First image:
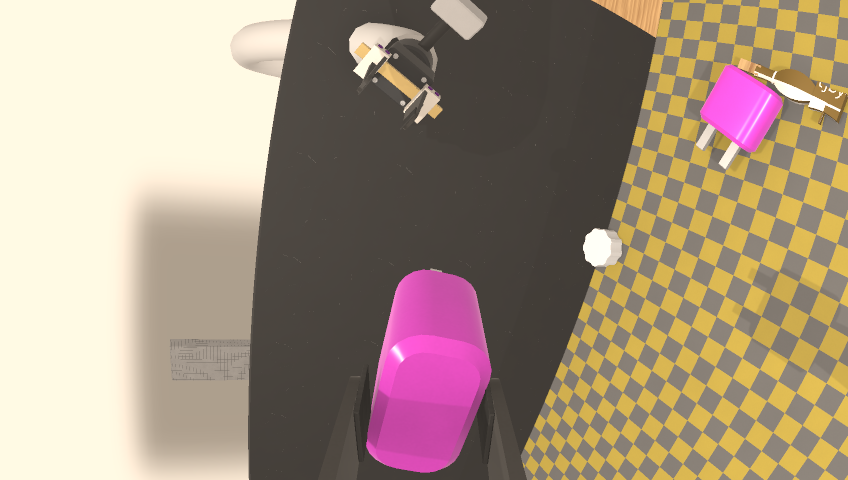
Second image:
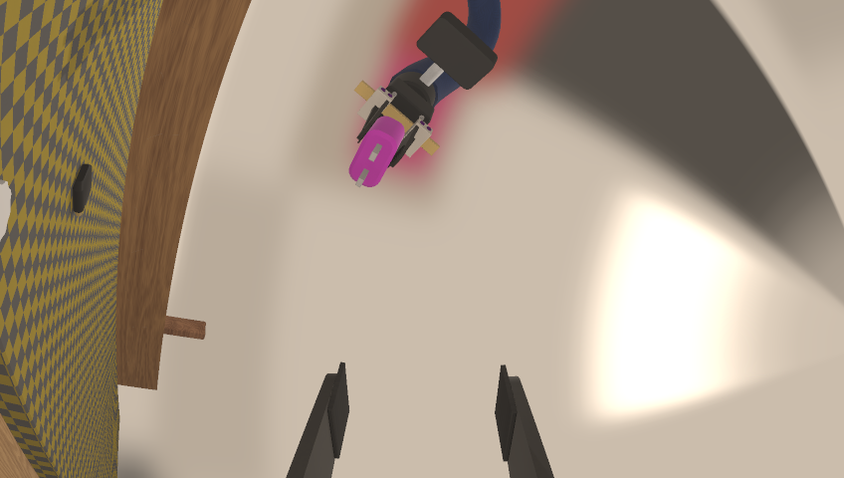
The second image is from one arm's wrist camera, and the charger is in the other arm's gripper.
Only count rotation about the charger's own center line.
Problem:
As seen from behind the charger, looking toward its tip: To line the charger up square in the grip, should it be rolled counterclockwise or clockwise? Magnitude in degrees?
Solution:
Counterclockwise, 13°
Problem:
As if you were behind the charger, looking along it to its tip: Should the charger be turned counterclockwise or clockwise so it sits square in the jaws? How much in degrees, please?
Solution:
Counterclockwise, 13°
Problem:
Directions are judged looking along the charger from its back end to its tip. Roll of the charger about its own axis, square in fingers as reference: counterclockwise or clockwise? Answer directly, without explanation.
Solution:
Clockwise
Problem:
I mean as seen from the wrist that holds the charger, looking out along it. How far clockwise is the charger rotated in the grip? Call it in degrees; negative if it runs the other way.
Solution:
13
